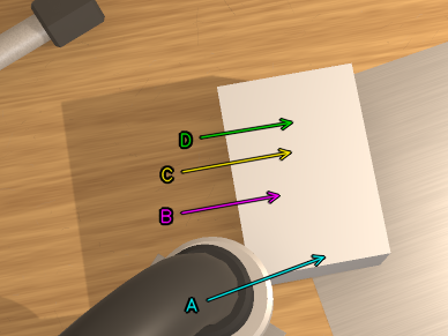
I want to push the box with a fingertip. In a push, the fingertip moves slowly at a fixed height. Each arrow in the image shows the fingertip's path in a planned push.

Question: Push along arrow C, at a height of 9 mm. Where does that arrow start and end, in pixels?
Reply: From (182, 171) to (289, 152)

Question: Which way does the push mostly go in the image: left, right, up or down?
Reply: right

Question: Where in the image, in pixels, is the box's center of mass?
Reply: (301, 179)

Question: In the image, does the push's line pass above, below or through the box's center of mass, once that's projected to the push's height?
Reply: Above it

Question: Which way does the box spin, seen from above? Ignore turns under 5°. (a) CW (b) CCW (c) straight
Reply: a
